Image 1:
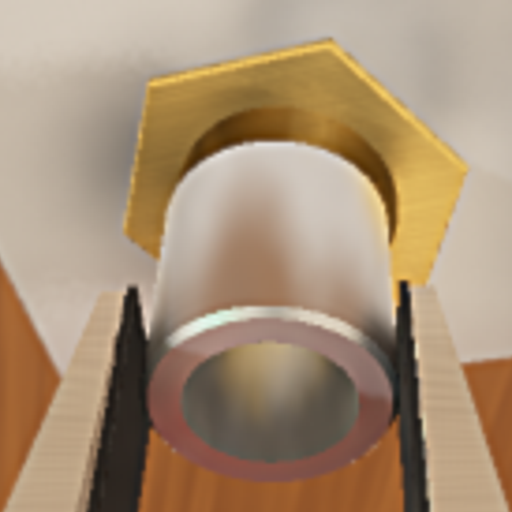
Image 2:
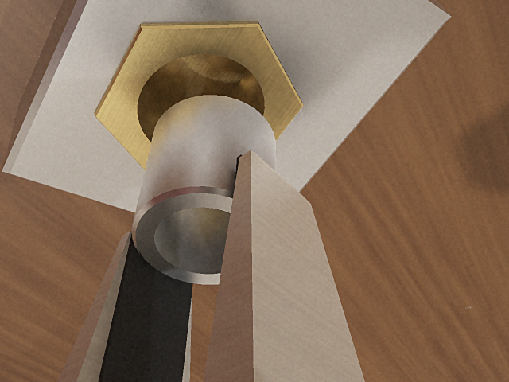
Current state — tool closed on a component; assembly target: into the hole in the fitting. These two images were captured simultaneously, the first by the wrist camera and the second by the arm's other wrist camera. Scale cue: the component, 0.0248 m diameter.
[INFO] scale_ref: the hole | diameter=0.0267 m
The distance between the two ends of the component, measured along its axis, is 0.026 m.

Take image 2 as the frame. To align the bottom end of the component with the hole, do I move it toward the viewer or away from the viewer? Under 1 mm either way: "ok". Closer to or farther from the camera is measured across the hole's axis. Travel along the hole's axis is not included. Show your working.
Image 2: leading end at (214, 146), hole at (202, 111)
Image 1: leading end at (276, 230), hole at (287, 204)
Let g be the gap along the axis, d the offset away from image 2's camera, and s the offset to the right in image 2
s ≈ 1.3 mm
In image 2 it looks 7.3 mm out along the axis: 0.57 g + 0.82 d - 0.01 s = 7.3
In image 1 it looks 3.1 mm out along the axis: 0.57 g - 0.77 d - 0.3 s = 3.1
Solving: g = 9.4 mm, d = 2.4 mm
So: toward
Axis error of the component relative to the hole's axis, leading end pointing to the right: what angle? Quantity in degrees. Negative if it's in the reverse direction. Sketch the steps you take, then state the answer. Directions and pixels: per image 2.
Leading end at (214, 146)
20 mm back along its center line: (207, 218)
If it were straight, that would be at (226, 216)
The difference has a component of 19.5 px to the left
At about 5.71 px/mm, that's 19.5 / 5.71 = 3.4 mm
Its rear end leans asin(3.4 / 20) = 10° that way, so its leading end points to the right
So: 10
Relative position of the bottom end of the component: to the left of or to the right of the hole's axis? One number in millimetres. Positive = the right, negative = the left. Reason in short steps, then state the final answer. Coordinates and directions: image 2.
Leading end at (214, 146), hole at (202, 111)
Gap along the axis ≈ 9.4 mm
Pushed straight in, it lands at (209, 119)
Its miss has a component of 6.1 px to the right
Scale that way ≈ 4.73 px/mm
Offset = 6.1 / 4.73 = 1.3 mm
So: 1.3
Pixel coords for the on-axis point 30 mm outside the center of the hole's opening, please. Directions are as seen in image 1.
(239, 370)
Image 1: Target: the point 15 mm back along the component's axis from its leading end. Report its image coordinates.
(273, 326)
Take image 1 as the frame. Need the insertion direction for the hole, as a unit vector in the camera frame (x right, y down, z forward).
[0.14, -0.54, 0.83]
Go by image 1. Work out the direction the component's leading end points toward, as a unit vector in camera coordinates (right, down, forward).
[0.00, -0.63, 0.78]
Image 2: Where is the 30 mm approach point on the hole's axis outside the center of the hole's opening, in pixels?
(218, 211)
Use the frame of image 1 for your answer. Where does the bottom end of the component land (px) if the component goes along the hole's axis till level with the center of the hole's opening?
(290, 186)
